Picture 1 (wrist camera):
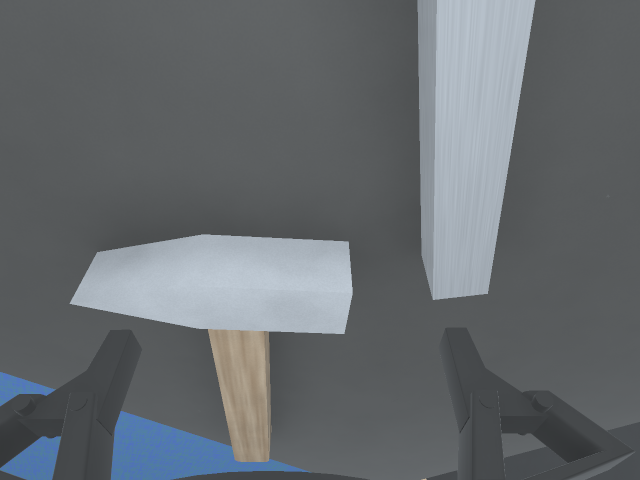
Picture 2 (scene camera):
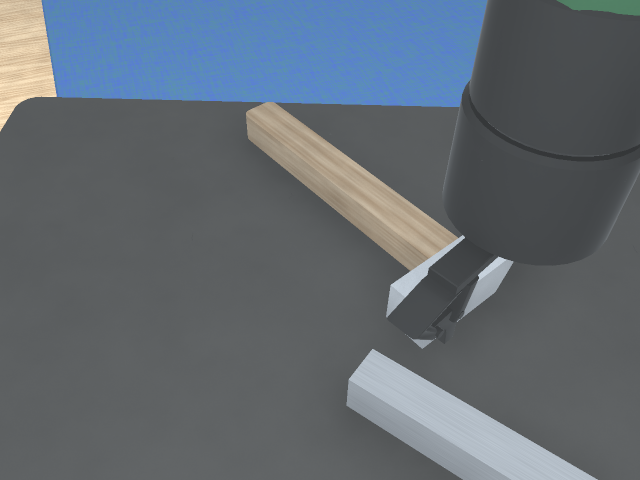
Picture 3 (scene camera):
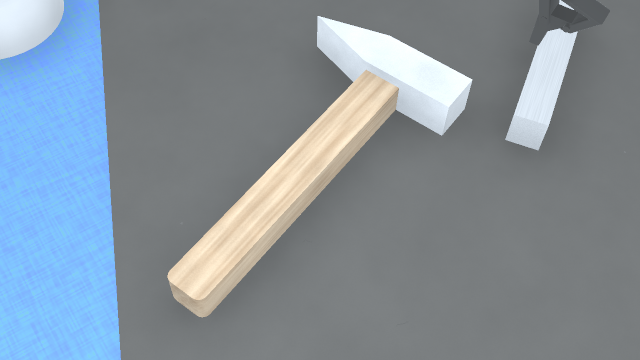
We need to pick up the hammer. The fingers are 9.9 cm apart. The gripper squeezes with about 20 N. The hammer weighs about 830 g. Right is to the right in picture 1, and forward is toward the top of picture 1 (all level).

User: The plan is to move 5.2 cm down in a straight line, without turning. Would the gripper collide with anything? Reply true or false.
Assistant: true
